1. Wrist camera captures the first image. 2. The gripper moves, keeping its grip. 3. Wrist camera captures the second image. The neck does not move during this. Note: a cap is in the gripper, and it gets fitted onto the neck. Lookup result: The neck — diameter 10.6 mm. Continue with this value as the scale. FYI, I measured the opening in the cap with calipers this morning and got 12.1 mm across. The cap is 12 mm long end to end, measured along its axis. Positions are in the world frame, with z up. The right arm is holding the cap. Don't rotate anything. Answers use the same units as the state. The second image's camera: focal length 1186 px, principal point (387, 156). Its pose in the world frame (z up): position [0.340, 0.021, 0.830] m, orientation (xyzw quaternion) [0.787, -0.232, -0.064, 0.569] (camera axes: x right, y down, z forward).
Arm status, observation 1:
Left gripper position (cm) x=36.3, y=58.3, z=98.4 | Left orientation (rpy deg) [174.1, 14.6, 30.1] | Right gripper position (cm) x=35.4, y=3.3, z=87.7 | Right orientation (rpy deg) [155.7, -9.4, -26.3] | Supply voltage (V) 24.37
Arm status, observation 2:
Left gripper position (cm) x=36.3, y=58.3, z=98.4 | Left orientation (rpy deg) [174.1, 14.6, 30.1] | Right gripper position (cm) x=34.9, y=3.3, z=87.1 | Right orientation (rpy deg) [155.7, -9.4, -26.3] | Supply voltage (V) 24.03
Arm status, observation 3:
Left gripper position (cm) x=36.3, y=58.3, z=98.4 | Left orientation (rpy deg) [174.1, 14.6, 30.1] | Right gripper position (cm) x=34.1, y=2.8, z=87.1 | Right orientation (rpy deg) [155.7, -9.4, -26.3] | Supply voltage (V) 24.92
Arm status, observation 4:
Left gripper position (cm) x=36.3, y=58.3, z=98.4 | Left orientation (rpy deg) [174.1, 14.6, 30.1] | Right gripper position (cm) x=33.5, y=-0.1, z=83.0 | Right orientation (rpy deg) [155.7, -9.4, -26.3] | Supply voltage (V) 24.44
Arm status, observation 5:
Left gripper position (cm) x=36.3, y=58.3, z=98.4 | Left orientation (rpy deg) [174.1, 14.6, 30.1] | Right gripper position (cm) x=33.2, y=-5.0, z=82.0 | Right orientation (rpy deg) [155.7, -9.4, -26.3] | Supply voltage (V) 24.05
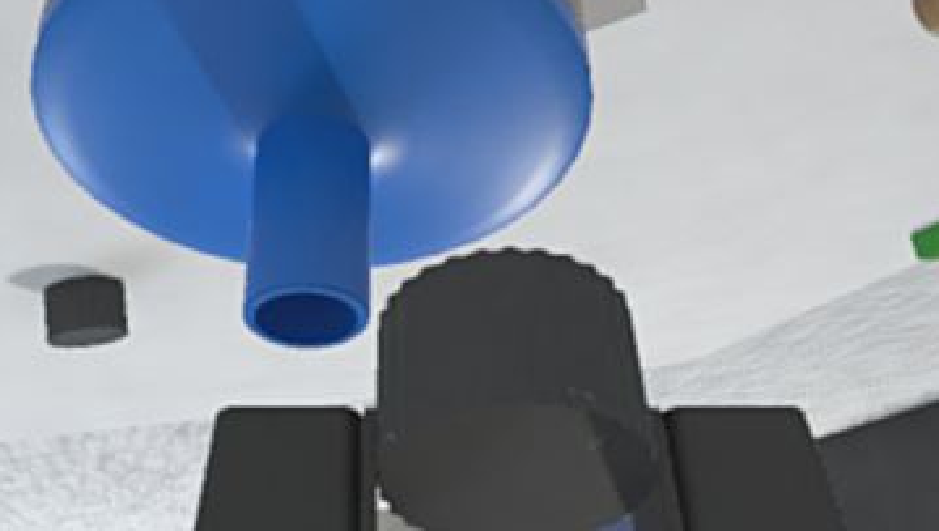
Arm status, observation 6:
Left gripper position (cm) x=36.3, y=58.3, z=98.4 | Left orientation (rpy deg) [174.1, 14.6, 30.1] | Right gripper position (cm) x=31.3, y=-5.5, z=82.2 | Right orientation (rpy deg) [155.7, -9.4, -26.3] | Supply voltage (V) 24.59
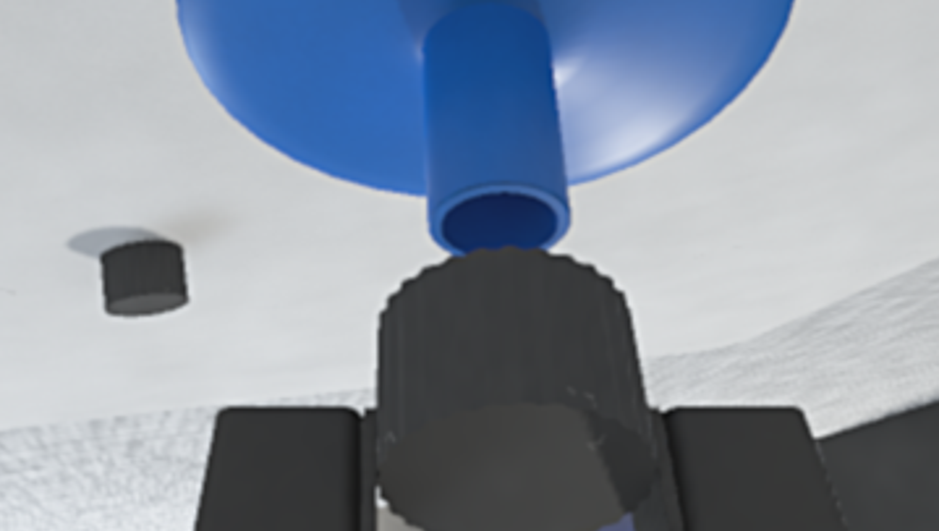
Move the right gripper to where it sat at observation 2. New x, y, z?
x=34.9, y=3.3, z=87.1
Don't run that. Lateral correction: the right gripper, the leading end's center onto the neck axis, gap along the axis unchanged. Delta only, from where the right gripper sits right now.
x=0.0, y=0.0, z=0.0
